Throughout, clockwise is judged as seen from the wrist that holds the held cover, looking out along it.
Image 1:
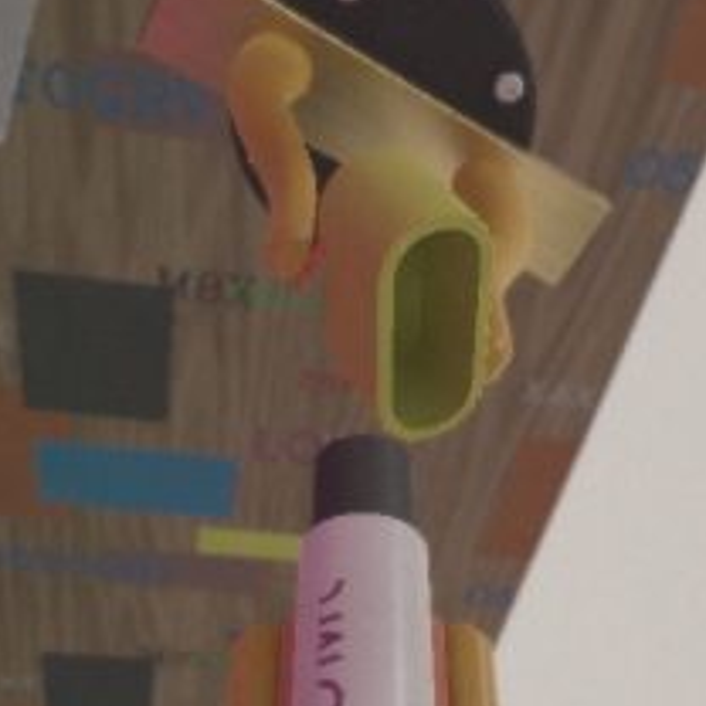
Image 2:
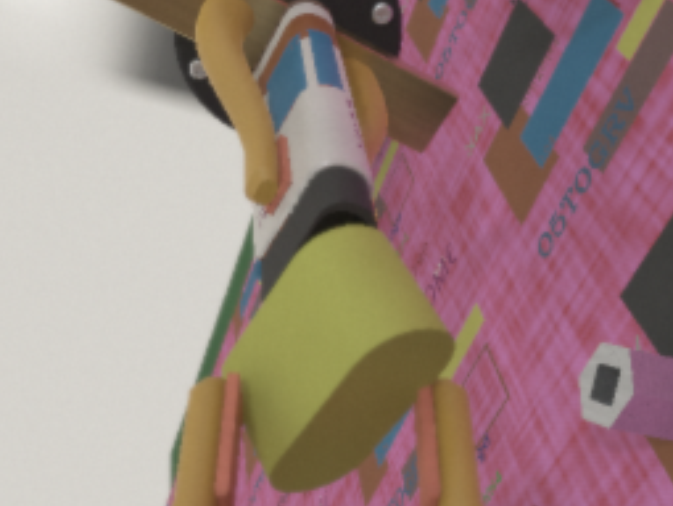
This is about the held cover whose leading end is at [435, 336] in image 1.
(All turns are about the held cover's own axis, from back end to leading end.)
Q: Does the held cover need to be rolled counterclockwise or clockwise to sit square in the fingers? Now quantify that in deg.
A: 33.4 deg counterclockwise
